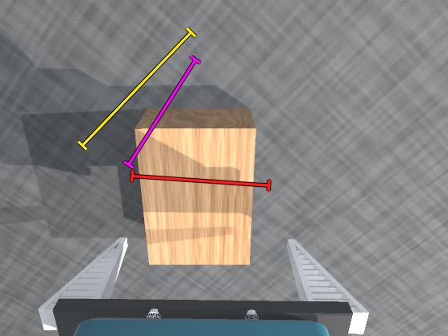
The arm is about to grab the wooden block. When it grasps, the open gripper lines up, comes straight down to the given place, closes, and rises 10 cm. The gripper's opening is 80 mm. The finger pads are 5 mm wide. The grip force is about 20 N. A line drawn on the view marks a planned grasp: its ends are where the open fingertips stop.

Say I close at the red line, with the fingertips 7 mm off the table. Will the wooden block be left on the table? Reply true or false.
false
